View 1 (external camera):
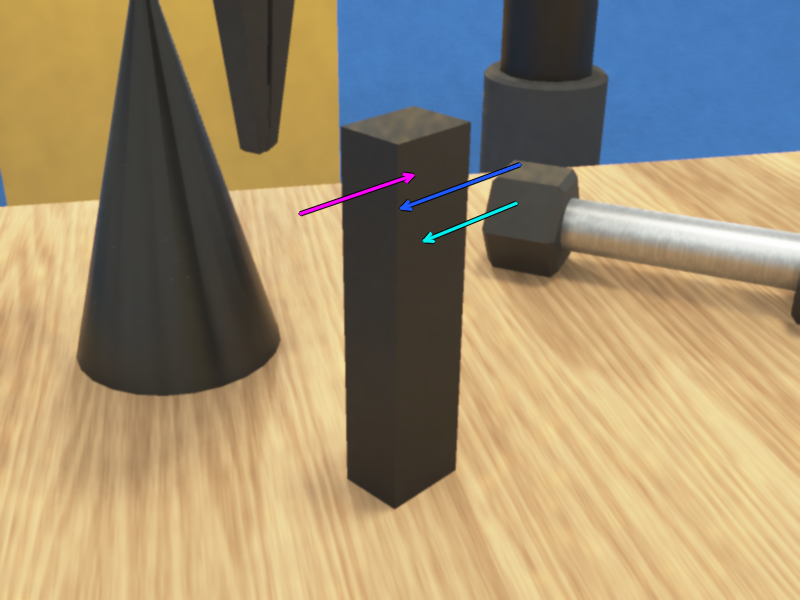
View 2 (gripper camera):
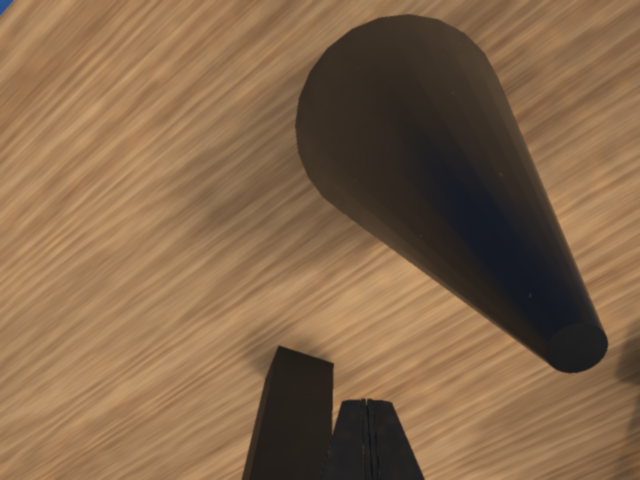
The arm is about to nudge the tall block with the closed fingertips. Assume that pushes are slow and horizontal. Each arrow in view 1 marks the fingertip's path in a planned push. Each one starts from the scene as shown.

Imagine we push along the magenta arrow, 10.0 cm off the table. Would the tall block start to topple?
Yes

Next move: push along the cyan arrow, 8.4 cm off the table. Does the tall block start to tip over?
Yes.
